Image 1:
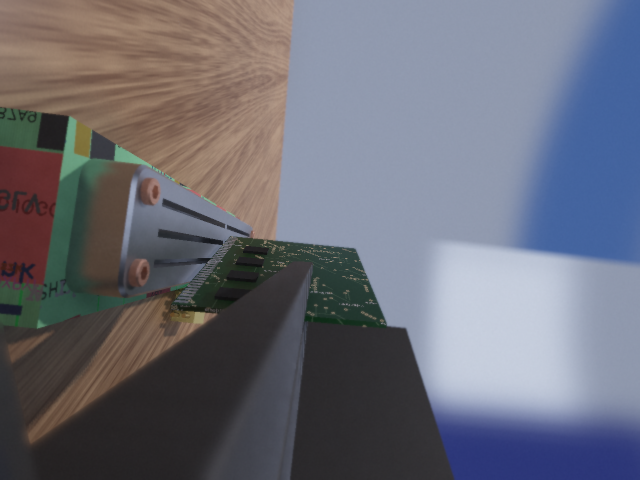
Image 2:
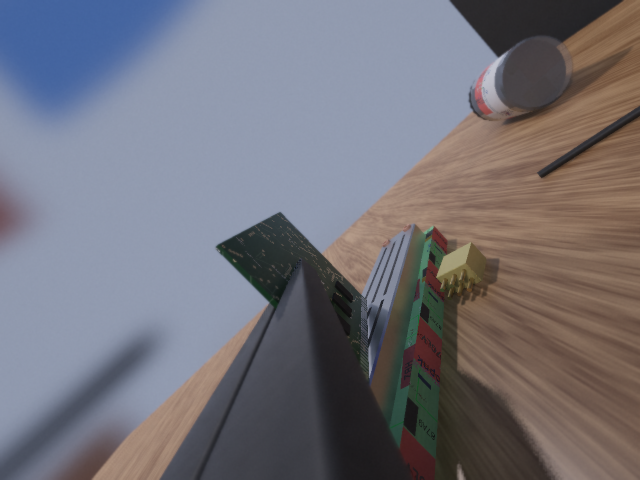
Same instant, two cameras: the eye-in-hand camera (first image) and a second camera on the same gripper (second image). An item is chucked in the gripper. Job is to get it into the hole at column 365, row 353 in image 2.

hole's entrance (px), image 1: (197, 261)
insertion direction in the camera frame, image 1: [-0.99, -0.12, -0.05]
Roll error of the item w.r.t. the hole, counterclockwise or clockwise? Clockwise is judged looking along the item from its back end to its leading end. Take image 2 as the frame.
counterclockwise
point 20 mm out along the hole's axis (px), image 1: (256, 267)
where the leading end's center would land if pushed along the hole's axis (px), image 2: (370, 340)
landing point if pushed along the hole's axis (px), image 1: (202, 262)
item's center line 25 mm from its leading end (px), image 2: (319, 288)
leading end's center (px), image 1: (208, 263)
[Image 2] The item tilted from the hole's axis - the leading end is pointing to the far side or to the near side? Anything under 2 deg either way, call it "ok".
ok
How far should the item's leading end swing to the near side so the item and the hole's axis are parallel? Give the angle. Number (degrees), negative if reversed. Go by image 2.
-1
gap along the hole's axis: 2 mm
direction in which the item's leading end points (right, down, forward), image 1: [-0.99, -0.10, -0.05]
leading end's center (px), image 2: (366, 336)
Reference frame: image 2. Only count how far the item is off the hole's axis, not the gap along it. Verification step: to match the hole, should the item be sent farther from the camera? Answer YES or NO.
NO
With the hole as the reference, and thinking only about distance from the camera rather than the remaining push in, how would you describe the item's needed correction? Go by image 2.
Closer to the camera
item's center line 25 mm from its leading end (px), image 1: (278, 269)
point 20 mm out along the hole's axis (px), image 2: (326, 313)
